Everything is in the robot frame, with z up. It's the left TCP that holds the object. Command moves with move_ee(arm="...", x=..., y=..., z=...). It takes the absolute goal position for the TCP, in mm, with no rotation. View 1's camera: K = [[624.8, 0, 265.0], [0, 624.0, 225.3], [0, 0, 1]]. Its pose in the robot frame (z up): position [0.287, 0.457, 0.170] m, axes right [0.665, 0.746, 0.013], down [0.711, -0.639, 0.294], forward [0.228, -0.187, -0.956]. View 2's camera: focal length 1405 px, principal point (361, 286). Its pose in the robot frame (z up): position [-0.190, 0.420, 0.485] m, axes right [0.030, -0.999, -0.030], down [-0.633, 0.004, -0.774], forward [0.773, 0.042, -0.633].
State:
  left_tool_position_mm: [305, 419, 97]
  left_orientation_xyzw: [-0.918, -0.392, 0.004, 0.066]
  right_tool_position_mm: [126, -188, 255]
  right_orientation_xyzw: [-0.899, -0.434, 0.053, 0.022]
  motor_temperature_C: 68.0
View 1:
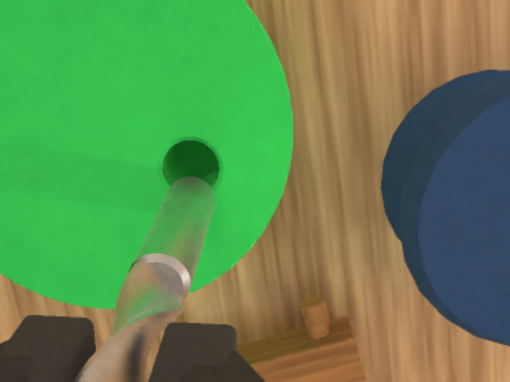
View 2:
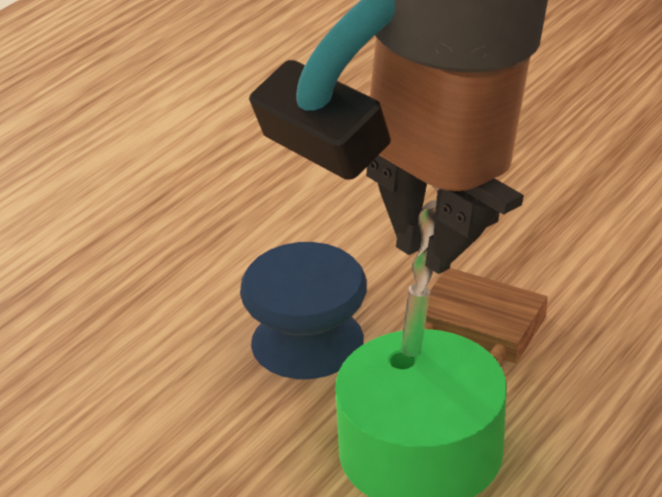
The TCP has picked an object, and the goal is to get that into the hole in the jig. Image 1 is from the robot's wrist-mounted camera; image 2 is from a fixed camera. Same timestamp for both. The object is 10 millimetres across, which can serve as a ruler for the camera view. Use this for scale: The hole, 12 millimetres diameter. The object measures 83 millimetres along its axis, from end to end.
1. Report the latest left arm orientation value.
[-0.918, -0.392, 0.004, 0.066]
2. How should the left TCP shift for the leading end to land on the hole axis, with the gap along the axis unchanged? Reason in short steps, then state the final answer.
Now at [305, 419, 97]
Move by [-5, 4, 0]
x: 305 - 5 = 300
y: 419 + 4 = 423
z: 97 + 0 = 97
=> move_ee(arm="left", x=300, y=423, z=97)
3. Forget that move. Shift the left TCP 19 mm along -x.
move_ee(arm="left", x=286, y=419, z=97)
